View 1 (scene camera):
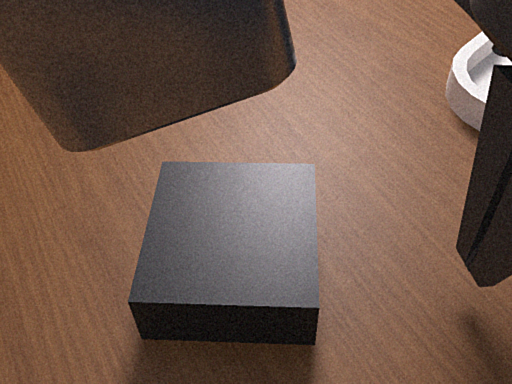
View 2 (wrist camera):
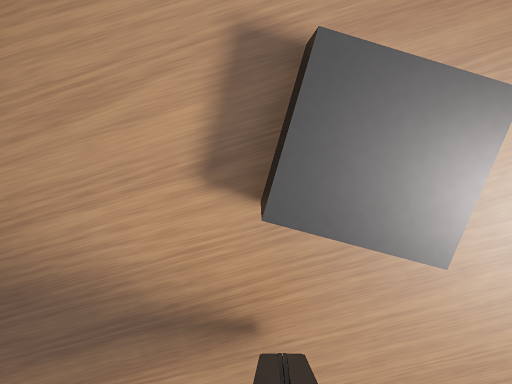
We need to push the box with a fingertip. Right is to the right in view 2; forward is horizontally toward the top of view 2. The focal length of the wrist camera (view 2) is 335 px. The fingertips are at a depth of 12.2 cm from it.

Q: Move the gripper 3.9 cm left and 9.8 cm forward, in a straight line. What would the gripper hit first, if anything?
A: Nothing

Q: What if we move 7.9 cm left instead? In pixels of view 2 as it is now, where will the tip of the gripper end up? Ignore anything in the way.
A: [64, 357]

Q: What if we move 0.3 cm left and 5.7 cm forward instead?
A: [276, 207]

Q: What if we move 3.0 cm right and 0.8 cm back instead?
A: [362, 376]

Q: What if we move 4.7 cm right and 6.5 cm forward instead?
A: [432, 181]
